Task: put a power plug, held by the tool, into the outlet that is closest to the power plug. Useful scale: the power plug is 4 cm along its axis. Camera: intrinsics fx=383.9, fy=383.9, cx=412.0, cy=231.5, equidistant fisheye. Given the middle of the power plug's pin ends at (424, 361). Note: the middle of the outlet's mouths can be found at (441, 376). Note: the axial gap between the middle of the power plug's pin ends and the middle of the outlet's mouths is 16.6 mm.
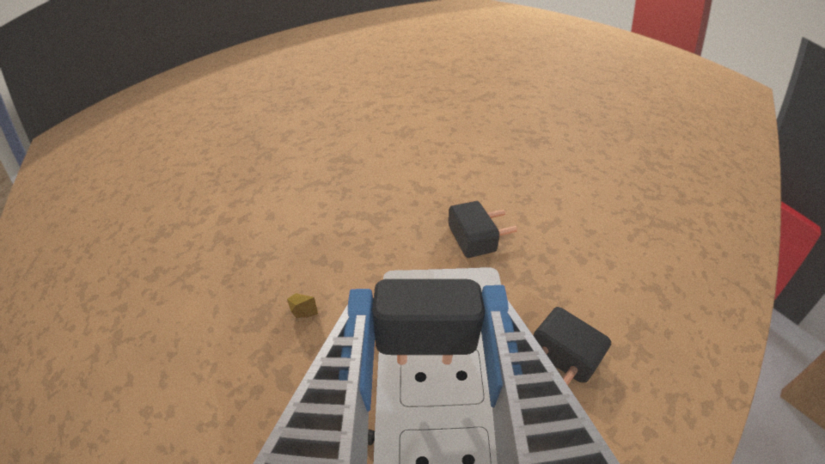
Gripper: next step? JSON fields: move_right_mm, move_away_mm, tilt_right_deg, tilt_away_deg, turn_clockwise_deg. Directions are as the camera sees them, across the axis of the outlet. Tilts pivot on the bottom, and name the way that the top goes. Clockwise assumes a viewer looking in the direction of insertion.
{"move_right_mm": 7.5, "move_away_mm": 1.3, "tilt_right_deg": -2, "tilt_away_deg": -5, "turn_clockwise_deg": 0}
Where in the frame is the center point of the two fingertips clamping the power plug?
(427, 302)
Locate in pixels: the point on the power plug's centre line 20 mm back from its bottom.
(426, 332)
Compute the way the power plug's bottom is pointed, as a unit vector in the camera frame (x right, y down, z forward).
[-0.02, 0.80, 0.59]
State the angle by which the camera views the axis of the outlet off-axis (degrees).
27 deg
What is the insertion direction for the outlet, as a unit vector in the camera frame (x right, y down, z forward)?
[0.03, 0.75, 0.66]
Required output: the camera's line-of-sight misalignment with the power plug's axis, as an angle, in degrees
34 deg
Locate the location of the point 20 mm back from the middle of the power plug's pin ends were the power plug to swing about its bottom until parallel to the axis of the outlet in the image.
(424, 336)
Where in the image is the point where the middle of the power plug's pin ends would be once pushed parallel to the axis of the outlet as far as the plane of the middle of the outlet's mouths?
(424, 378)
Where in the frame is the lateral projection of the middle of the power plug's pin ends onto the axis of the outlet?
(442, 359)
